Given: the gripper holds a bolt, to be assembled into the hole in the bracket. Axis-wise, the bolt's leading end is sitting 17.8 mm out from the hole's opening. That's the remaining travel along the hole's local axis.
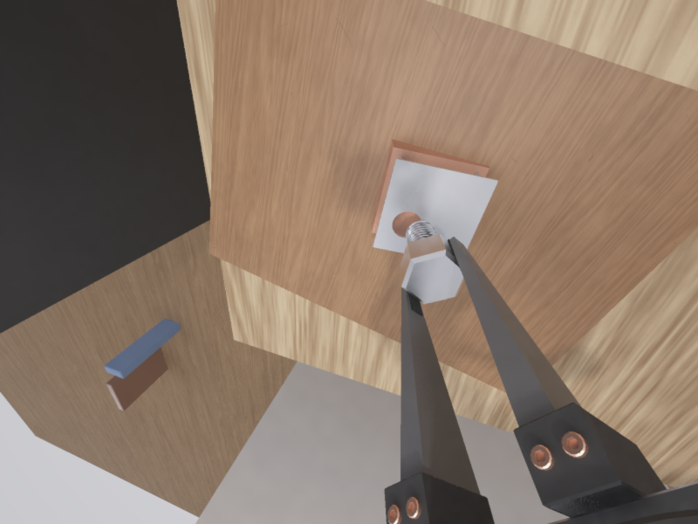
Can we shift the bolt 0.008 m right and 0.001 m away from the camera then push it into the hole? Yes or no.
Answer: No. That move goes the wrong way. Shift the bolt 0.008 m left and 0.001 m away from the camera. Then slide it straight in.
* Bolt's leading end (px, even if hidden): [420, 233]
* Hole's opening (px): [406, 225]
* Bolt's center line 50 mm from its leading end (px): [433, 275]
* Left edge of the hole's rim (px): [392, 228]
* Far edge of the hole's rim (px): [409, 237]
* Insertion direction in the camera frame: [0.06, -0.55, 0.84]
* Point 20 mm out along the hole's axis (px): [409, 238]
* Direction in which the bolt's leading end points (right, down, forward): [0.03, -0.52, 0.85]
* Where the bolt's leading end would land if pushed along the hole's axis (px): [417, 221]
